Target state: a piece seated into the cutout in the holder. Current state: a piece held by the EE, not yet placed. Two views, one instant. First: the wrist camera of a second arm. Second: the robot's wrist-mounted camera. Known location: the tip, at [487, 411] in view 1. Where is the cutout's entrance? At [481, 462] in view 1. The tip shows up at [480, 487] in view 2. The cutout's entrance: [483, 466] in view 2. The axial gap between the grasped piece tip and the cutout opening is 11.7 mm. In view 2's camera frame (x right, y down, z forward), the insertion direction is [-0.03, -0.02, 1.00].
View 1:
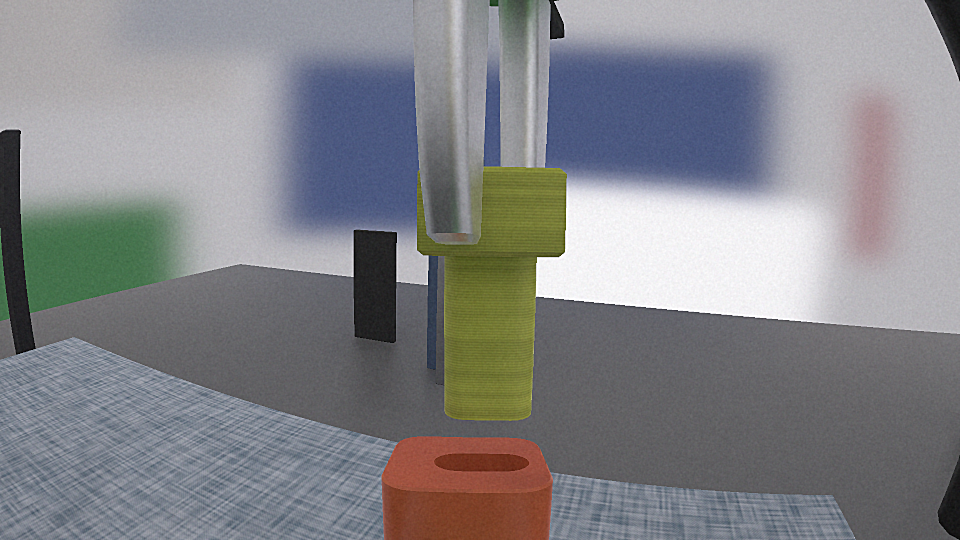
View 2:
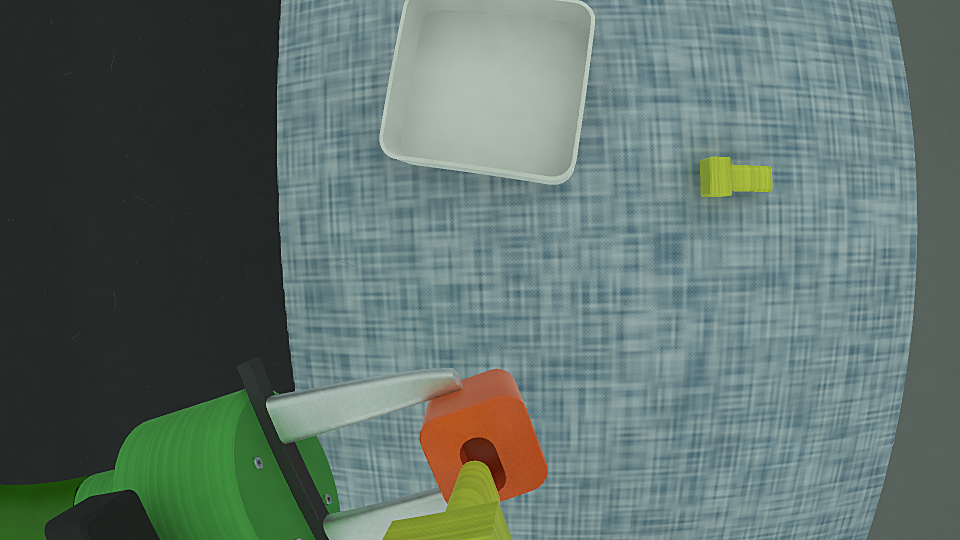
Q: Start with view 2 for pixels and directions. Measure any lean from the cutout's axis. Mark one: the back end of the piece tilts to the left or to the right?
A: left
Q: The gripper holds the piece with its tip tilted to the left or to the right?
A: The tip is tilted to the right.
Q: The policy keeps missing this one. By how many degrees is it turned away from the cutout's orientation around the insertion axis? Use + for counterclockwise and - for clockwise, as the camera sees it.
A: -2°
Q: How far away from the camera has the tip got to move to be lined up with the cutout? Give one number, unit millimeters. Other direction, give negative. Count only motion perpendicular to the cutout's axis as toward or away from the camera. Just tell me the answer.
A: -1.5
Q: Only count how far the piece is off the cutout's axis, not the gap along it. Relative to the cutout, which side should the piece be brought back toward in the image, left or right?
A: Right
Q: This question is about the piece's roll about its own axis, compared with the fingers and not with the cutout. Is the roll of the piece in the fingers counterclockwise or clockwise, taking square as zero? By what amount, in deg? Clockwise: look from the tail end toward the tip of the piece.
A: Counterclockwise, 20°
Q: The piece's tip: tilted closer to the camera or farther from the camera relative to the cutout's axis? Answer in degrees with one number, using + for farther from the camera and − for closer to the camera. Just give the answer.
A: -2
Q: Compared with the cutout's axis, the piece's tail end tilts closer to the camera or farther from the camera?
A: Farther
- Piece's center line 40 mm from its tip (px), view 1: [491, 213]
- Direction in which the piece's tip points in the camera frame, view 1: [-0.01, 0.99, 0.12]
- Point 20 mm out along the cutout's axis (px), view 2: [485, 495]
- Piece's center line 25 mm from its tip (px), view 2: [467, 534]
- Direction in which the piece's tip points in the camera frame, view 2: [0.12, -0.07, 0.99]
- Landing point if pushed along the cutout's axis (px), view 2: [479, 471]
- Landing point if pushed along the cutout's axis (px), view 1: [486, 464]
